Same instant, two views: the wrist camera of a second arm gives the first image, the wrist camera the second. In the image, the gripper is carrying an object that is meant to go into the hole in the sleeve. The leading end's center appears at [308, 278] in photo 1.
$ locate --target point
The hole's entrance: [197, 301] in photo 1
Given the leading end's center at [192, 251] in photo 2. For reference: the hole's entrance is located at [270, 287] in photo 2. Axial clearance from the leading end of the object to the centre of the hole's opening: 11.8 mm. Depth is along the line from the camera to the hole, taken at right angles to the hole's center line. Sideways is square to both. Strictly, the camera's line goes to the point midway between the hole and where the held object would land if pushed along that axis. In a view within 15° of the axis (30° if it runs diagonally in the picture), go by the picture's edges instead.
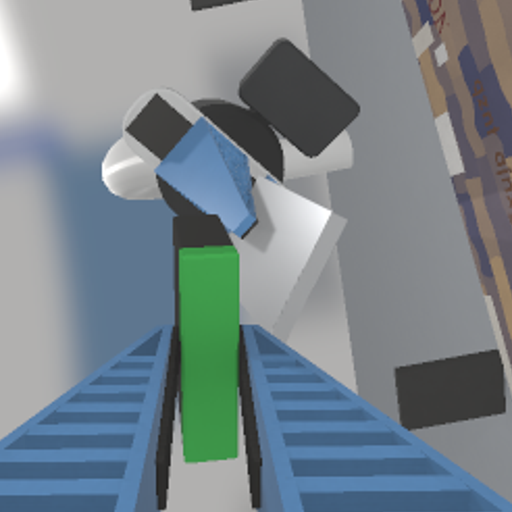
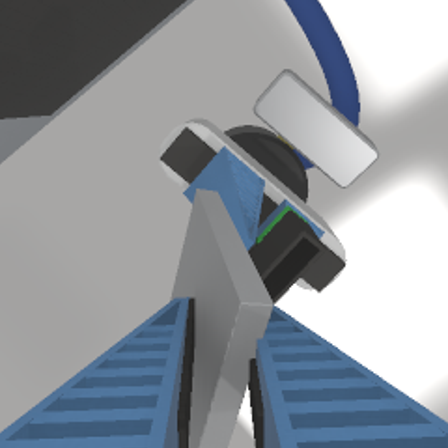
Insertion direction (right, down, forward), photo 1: [0.13, 0.20, -0.97]
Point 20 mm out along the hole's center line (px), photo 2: [283, 326]
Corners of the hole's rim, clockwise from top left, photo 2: [304, 237], [320, 250], [239, 335], [222, 323]
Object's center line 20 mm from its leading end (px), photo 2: [204, 297]
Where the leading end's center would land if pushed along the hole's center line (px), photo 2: [192, 234]
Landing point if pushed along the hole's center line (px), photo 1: [325, 299]

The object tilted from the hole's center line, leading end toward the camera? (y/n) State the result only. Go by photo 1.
No

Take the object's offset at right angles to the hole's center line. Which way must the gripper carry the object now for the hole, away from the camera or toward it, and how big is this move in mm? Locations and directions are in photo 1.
Toward the camera, 14.8 mm.

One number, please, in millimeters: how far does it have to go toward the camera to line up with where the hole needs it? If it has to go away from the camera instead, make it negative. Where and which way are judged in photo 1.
+14.8 mm

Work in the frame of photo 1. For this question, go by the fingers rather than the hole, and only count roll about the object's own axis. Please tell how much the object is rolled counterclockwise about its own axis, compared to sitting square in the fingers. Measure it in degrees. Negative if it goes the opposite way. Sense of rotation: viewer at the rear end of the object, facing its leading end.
-15

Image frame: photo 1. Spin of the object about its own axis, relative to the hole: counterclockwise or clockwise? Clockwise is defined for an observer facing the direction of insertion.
Counterclockwise

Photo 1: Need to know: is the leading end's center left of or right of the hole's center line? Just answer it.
Right

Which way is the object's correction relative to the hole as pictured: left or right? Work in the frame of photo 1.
Left

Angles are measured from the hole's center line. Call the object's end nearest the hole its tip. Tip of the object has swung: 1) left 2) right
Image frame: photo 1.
2

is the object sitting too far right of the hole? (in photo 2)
no

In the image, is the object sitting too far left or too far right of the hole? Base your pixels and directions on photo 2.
Left
